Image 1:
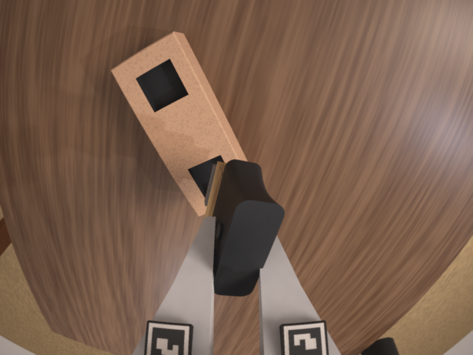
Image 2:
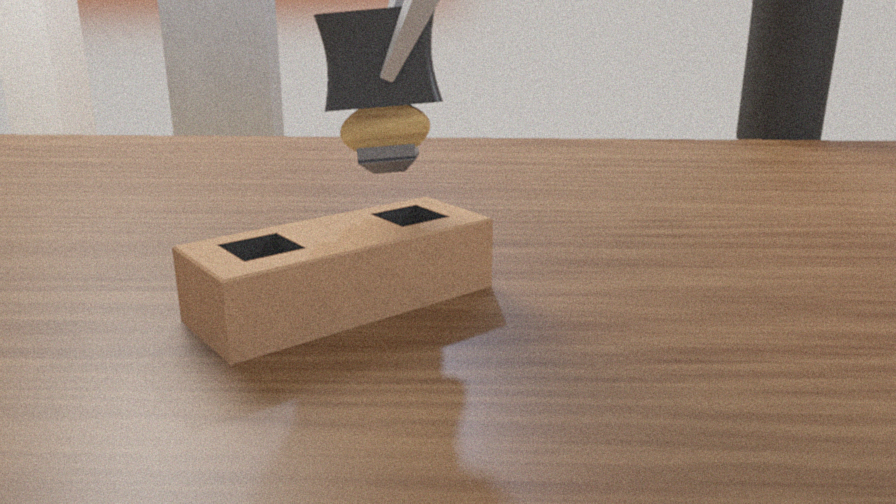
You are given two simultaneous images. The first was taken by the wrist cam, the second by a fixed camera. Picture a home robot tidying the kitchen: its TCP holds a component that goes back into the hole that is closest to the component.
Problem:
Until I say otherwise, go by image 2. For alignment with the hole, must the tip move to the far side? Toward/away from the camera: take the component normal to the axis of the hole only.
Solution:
No
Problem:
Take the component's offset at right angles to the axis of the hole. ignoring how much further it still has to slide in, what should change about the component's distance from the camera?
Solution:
make it closer
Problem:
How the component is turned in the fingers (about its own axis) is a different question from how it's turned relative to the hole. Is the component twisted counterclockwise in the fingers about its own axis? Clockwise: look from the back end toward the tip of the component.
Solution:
No
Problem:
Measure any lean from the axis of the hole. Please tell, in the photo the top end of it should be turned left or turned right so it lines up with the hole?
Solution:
right
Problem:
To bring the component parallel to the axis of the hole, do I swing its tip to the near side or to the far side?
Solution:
Far side
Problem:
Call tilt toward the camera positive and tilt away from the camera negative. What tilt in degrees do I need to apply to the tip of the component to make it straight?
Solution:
-7°
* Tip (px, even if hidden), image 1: [227, 182]
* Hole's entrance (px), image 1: [212, 177]
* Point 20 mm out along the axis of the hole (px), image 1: [209, 192]
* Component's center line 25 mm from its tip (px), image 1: [232, 203]
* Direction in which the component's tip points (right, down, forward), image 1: [-0.13, -0.42, 0.90]
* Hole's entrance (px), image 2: [409, 215]
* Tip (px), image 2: [390, 171]
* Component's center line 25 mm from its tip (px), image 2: [385, 112]
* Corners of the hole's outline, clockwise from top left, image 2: [369, 213], [415, 204], [450, 216], [402, 227]
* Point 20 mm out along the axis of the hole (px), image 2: [408, 169]
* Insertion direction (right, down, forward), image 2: [0.00, 0.94, 0.33]
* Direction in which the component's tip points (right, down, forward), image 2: [0.08, 0.97, 0.22]
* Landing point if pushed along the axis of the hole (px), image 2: [391, 209]
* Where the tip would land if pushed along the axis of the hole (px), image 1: [228, 169]
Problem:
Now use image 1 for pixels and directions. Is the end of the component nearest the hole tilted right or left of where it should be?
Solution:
left
